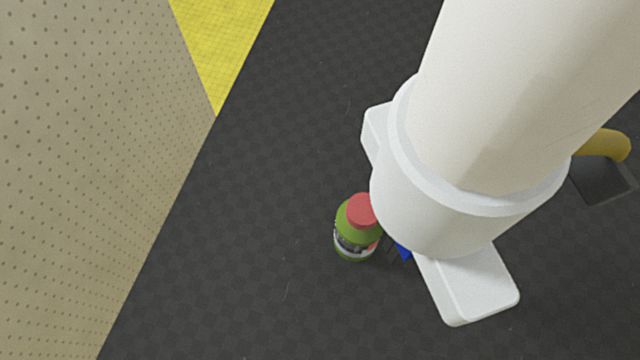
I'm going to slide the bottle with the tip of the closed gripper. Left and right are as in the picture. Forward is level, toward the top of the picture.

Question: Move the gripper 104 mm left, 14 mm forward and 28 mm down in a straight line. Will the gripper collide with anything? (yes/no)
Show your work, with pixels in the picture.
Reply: Path of the gripper's tip: [397, 251] to [274, 243]
Height above the table: 68 mm to 40 mm
After 18 mm, a finger hits the bottle at [369, 240].
Answer: yes
